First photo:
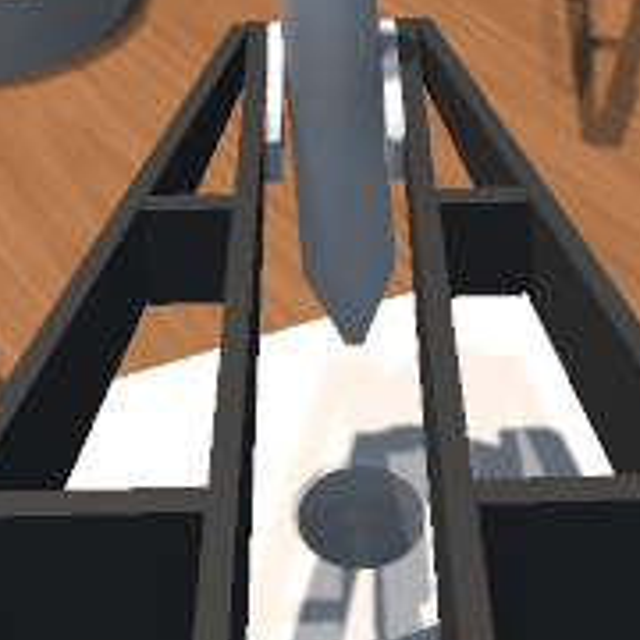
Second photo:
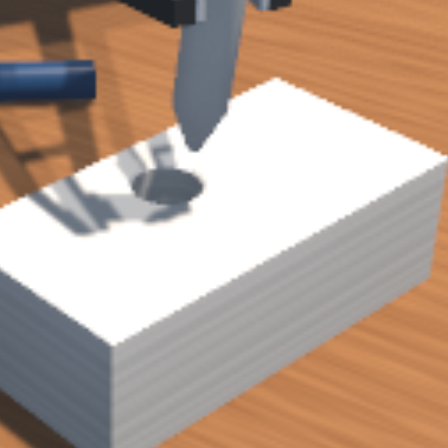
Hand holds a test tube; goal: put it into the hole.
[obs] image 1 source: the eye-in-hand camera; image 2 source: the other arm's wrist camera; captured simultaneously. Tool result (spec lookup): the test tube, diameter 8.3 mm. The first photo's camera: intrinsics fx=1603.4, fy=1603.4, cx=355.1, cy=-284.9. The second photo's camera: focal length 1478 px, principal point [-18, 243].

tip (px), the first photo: [354, 338]
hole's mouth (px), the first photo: [361, 511]
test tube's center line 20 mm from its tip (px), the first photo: [338, 139]
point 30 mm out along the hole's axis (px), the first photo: [357, 226]
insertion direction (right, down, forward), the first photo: [0.01, 0.94, 0.34]
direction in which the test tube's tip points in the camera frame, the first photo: [0.07, 0.96, 0.26]
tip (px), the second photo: [193, 147]
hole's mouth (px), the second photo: [167, 183]
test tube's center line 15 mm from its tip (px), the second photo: [206, 61]
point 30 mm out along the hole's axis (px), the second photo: [173, 10]
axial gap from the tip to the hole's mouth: 11.3 mm
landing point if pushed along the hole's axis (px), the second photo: [190, 210]
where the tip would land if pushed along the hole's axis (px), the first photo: [356, 437]
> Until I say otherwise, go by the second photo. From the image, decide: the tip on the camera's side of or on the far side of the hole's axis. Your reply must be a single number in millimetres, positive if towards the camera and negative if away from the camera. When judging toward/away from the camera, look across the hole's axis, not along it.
7.5
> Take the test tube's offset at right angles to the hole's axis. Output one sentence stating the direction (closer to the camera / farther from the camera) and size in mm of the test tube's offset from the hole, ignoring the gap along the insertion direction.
The test tube is 7.5 mm closer to the camera.
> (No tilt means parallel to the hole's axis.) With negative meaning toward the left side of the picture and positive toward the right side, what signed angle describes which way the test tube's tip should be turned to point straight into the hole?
+5°
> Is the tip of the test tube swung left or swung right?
It's swung left.
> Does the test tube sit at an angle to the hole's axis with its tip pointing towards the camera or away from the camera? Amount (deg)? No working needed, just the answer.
3 degrees away
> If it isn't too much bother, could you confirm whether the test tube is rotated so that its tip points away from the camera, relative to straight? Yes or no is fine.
Yes
